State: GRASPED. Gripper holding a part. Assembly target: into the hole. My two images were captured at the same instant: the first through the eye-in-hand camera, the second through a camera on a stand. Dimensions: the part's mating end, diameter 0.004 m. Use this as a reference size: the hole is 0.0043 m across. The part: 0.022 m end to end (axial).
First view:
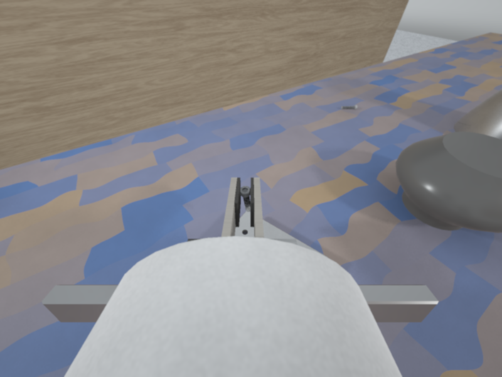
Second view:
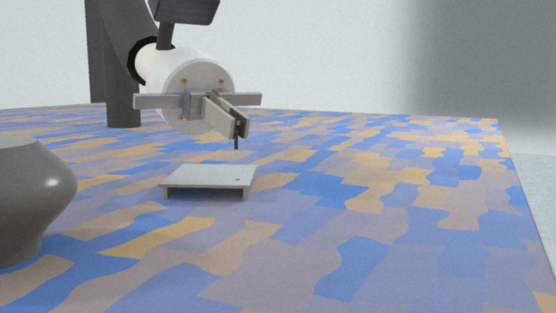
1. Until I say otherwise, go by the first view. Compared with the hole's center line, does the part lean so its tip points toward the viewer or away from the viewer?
away
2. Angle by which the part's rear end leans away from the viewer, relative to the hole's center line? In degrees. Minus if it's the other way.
-7
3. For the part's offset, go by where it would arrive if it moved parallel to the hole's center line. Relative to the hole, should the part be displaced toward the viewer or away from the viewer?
Toward the viewer
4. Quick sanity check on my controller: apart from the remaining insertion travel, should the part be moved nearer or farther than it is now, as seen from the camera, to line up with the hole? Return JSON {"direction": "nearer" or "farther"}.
{"direction": "nearer"}
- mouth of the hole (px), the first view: [245, 232]
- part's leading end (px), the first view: [248, 209]
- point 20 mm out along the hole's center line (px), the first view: [244, 216]
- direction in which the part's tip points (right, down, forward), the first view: [0.08, 0.58, 0.81]
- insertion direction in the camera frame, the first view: [0.00, 0.68, 0.74]
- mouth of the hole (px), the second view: [237, 179]
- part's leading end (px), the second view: [236, 149]
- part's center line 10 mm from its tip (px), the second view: [236, 136]
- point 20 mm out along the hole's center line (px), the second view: [237, 154]
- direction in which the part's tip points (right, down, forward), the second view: [-0.01, 1.00, 0.03]
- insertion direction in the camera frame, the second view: [-0.01, 0.98, 0.18]
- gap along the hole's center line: 23.9 mm
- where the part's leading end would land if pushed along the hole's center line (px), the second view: [236, 180]
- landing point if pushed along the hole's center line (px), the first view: [248, 229]
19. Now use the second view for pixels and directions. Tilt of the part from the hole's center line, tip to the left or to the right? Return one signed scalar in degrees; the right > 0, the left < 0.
-1
